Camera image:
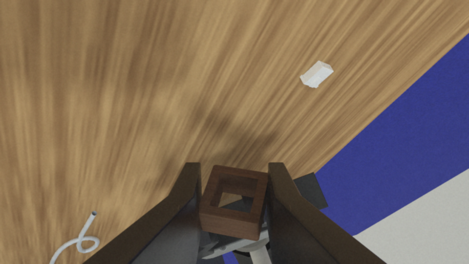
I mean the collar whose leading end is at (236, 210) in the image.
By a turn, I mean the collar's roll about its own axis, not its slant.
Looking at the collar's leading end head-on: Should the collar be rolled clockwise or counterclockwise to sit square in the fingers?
Clockwise
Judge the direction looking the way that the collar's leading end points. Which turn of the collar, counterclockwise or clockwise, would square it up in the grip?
Counterclockwise
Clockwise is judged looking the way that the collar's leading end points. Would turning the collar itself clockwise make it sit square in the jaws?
No
